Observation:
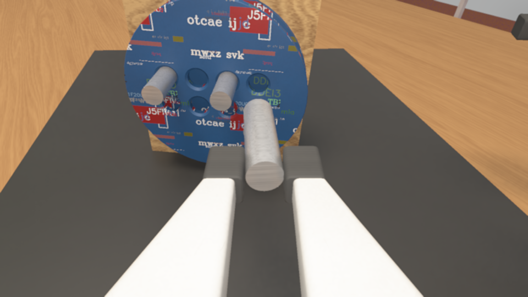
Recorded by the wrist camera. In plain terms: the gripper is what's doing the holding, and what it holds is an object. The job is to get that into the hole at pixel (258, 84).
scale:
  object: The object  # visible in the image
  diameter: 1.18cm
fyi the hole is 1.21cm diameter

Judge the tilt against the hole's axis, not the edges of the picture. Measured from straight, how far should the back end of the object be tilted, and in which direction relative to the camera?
2°, away from the camera

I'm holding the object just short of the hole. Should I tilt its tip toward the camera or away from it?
Toward the camera.

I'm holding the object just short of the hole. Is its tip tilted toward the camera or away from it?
Away from the camera.

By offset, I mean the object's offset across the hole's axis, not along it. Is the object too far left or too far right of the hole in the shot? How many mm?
Right, 2.1 mm

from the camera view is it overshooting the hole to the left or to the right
to the right

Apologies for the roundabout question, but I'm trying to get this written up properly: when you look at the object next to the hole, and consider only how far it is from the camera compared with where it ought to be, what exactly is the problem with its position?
It's too close to the camera

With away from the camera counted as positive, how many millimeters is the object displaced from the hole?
-17.9 mm

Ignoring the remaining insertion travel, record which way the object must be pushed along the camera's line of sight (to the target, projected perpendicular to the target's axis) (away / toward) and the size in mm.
Away, 17.9 mm

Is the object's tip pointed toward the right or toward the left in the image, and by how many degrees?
Toward the left, 7°

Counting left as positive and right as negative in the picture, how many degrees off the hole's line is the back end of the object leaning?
-7°
